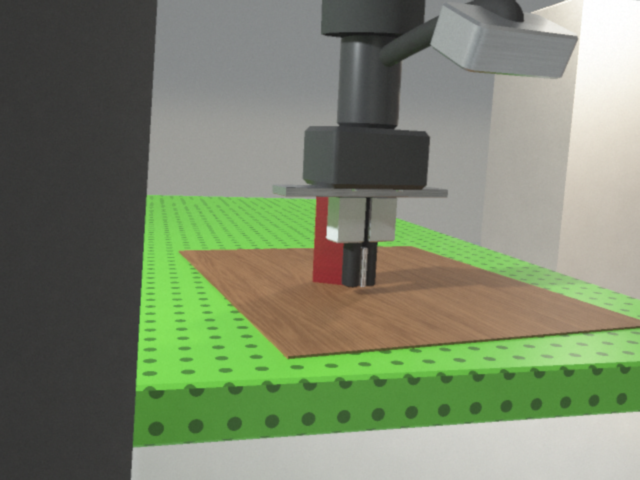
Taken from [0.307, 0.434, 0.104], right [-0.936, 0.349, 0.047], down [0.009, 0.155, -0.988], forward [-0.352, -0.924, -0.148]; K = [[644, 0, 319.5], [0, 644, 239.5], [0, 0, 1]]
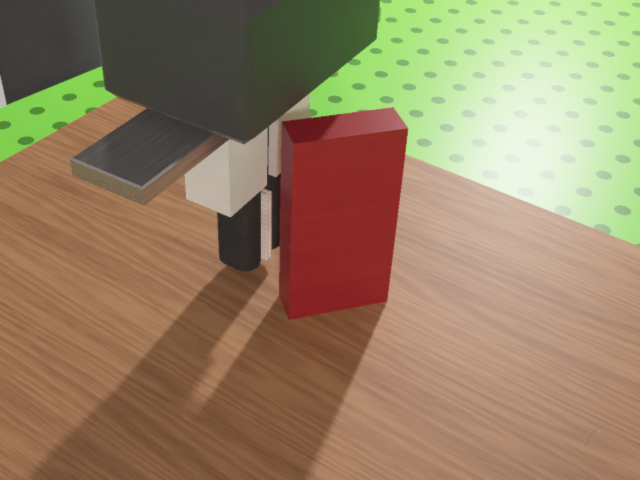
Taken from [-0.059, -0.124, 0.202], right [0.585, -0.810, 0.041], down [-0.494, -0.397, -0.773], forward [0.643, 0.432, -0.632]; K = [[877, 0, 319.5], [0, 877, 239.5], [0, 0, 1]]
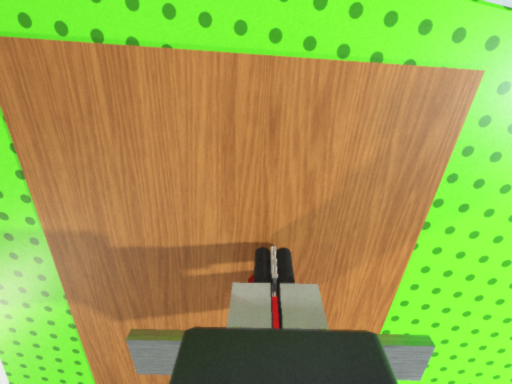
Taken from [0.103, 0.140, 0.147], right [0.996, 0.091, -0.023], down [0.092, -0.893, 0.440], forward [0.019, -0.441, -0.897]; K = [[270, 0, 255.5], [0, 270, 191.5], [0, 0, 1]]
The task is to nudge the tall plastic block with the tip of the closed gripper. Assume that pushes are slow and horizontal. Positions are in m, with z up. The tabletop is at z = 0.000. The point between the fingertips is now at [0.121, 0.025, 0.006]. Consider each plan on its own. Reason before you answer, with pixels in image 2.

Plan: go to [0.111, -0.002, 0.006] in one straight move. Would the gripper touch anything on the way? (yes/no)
Path of the gripper's tip: [250, 250] to [296, 299]
Height above the table: 0.006 m to 0.006 m
After 0.010 m, a finger hits the tall plastic block at [280, 204].
Answer: yes

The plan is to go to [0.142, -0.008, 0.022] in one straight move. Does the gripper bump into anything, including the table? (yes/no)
Path of the gripper's tip: [250, 250] to [367, 222]
Height above the table: 0.006 m to 0.022 m
After 0.012 m, a finger hits the tall plastic block at [281, 192].
Answer: yes
